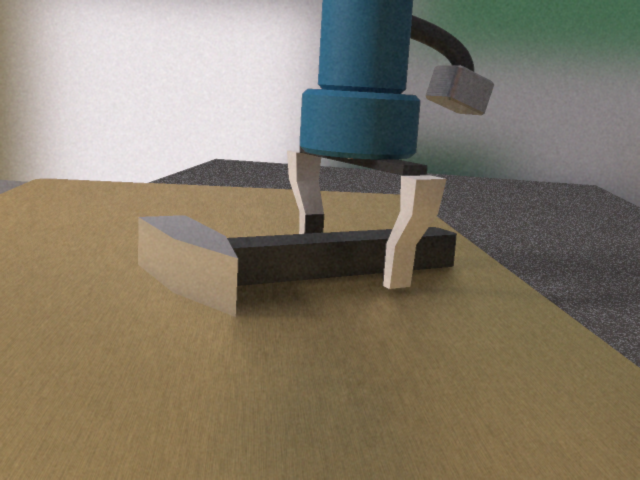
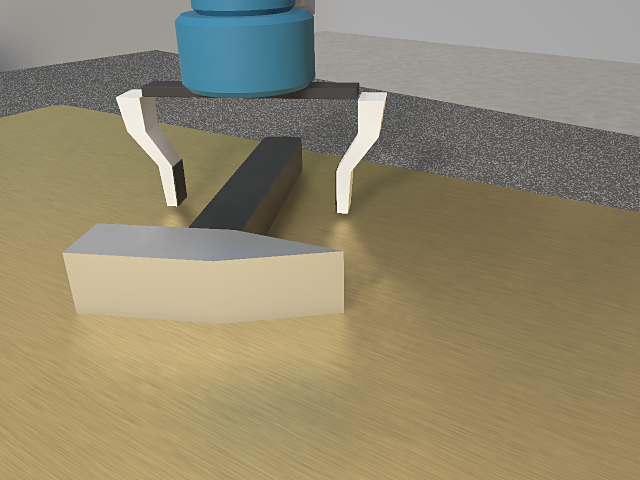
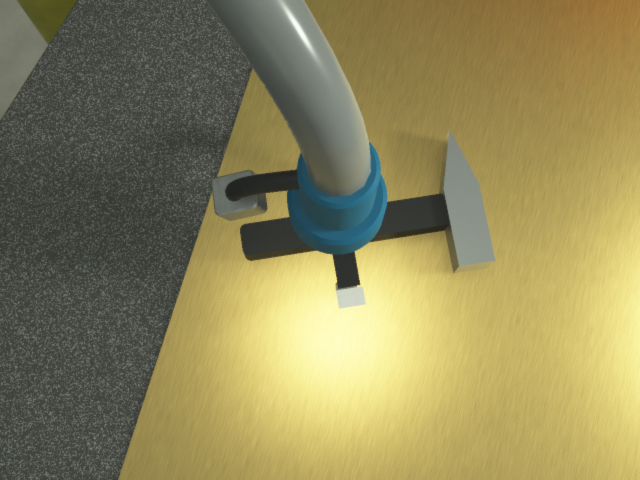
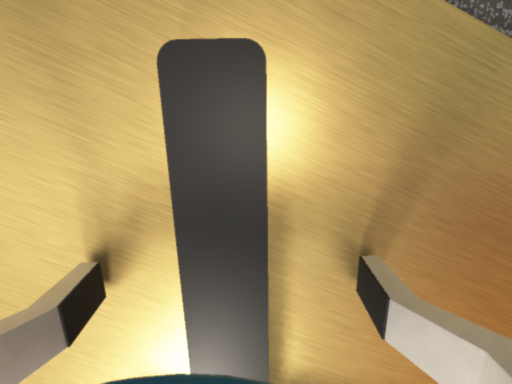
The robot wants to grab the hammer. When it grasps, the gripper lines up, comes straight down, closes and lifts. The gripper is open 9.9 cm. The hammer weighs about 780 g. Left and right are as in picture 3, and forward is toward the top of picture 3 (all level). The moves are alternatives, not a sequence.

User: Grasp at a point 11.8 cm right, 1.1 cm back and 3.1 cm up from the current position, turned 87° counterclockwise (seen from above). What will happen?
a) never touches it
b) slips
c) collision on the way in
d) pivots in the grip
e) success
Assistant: a

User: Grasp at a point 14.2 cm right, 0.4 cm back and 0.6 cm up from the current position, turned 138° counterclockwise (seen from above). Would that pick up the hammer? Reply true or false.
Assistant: false

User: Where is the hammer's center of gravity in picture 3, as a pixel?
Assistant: (452, 214)
